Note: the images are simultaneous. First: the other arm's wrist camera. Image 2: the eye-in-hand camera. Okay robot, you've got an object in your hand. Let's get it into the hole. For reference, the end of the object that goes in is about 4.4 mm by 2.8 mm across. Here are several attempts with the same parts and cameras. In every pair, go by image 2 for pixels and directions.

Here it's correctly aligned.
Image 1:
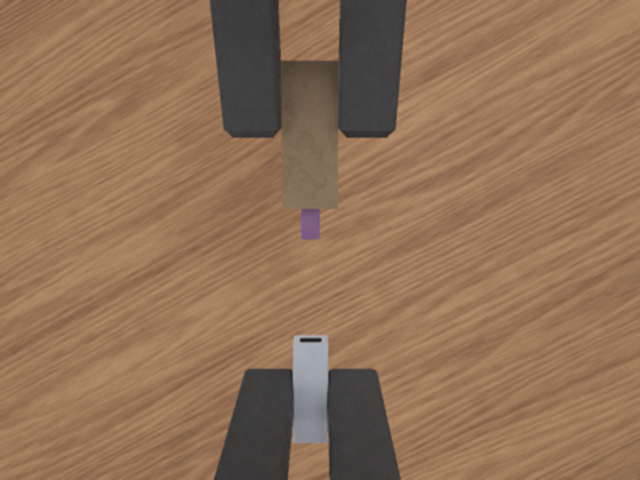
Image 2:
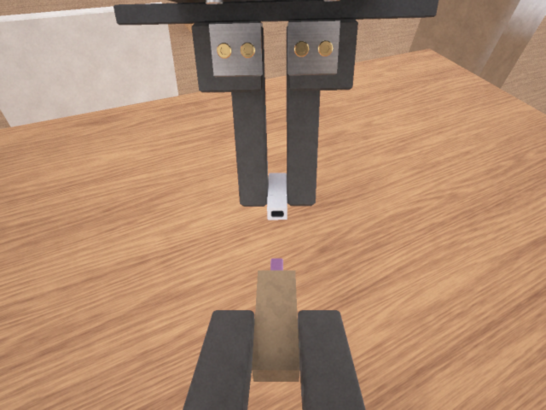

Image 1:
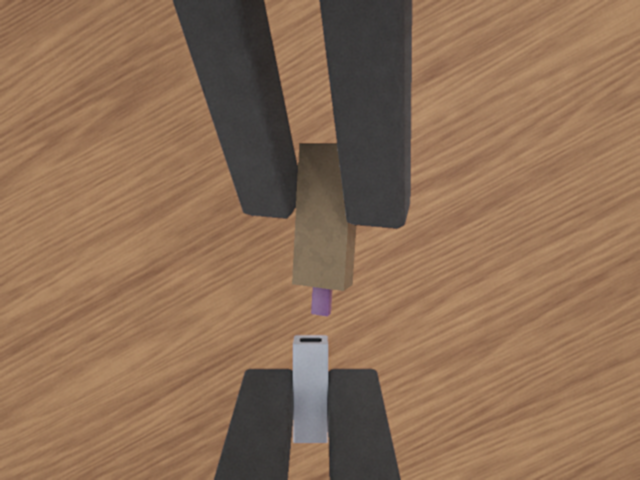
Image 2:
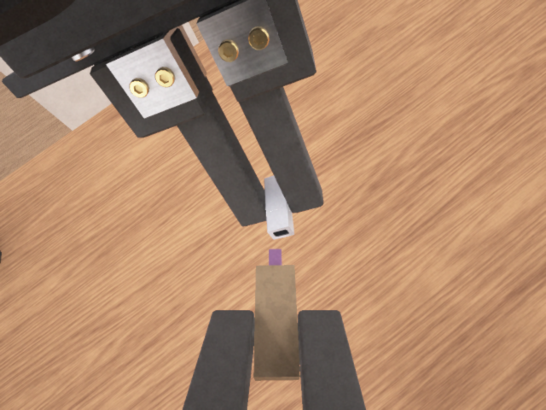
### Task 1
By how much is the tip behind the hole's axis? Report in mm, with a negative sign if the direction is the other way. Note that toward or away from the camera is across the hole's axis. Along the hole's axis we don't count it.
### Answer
0.1
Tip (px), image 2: (275, 250)
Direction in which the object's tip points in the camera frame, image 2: [-0.01, -0.83, 0.56]
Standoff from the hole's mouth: 6.6 mm

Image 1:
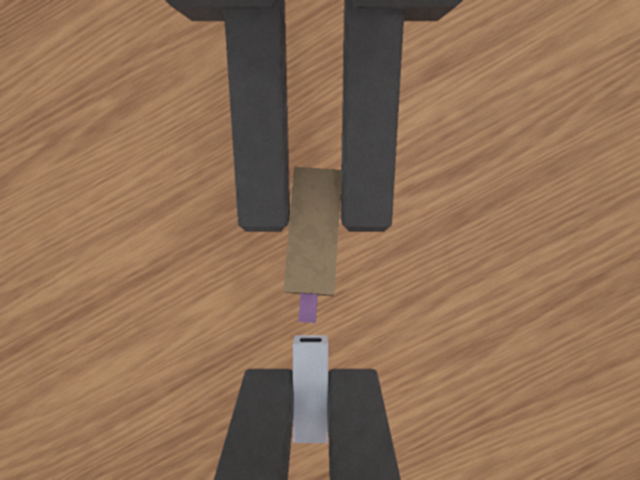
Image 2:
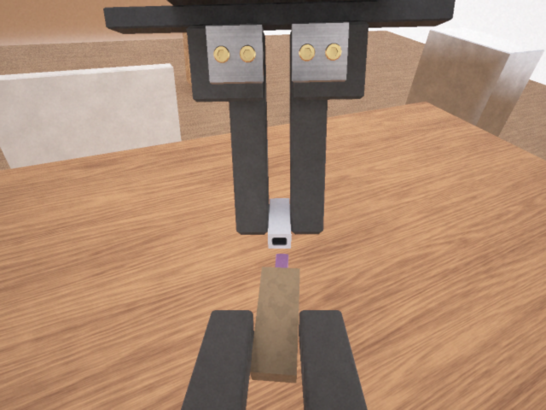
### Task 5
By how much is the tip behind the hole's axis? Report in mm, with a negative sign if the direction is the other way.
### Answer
3.8
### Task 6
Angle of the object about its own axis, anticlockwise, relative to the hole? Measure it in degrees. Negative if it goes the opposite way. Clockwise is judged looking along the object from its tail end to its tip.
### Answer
0
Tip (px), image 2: (282, 255)
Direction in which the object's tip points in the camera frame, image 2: [0.08, -0.74, 0.66]
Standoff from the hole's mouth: 3.2 mm

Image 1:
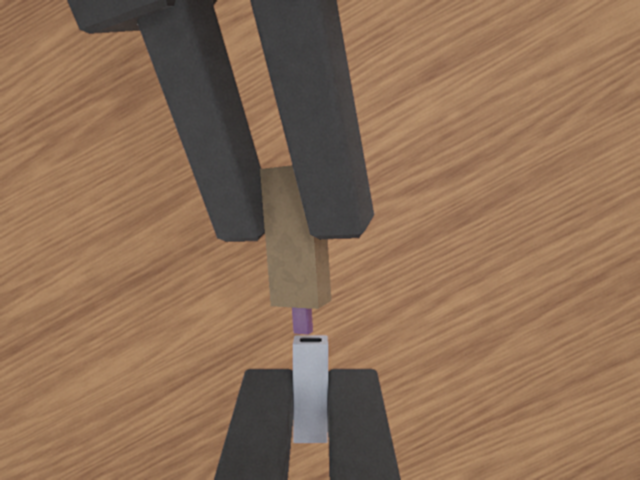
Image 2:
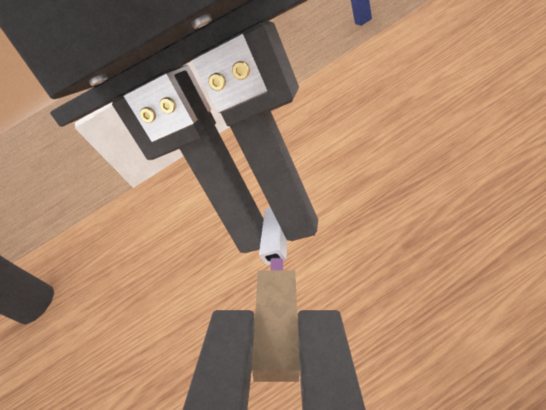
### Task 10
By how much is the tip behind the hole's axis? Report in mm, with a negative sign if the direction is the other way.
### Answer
-0.7
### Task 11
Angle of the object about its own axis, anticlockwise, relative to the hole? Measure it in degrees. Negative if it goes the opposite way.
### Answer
-24
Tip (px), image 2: (276, 260)
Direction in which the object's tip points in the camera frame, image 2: [0.02, -0.66, 0.75]
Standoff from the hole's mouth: 1.8 mm

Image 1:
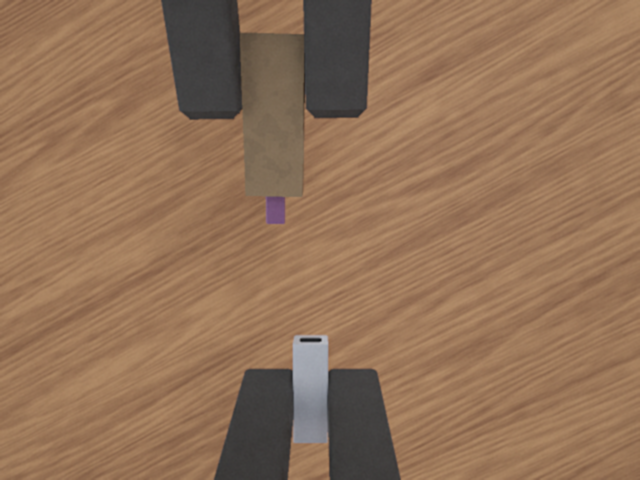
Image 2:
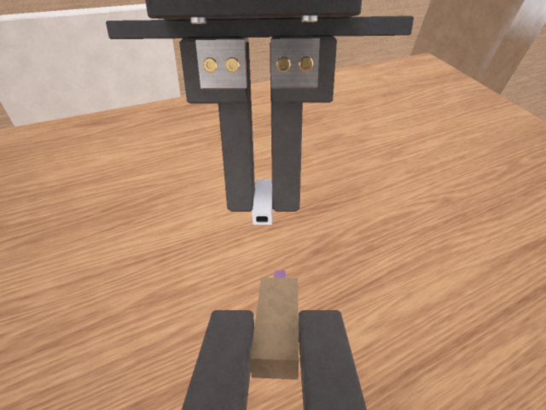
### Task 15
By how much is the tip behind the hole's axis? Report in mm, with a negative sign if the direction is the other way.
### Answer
-0.4
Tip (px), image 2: (280, 273)
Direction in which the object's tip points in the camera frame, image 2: [0.06, -0.46, 0.89]
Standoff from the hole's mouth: 28.4 mm

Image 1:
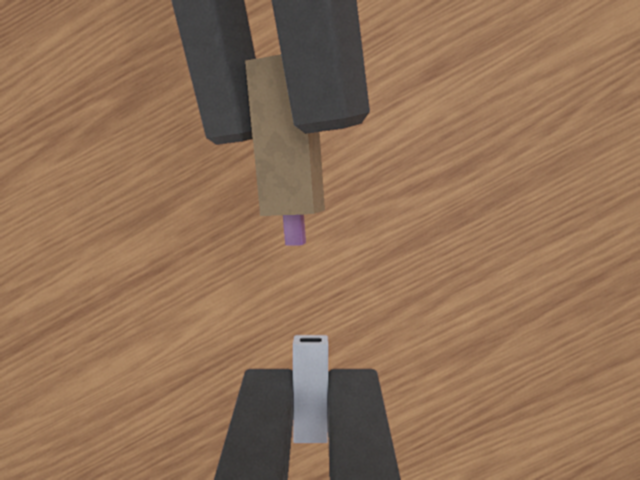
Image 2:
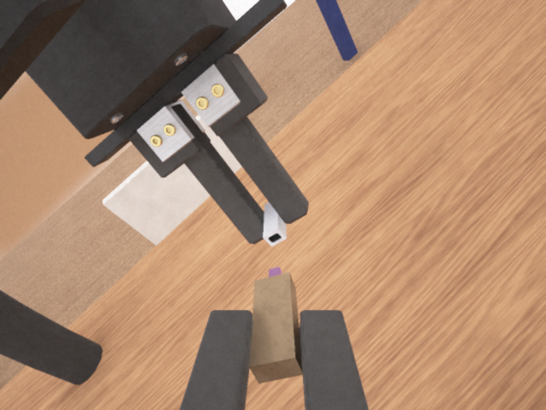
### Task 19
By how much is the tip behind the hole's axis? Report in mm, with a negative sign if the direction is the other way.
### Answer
-5.2
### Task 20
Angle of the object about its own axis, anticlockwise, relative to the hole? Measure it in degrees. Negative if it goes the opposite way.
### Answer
-19
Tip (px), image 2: (275, 270)
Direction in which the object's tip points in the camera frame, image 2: [0.00, -0.50, 0.86]
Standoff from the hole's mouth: 23.6 mm
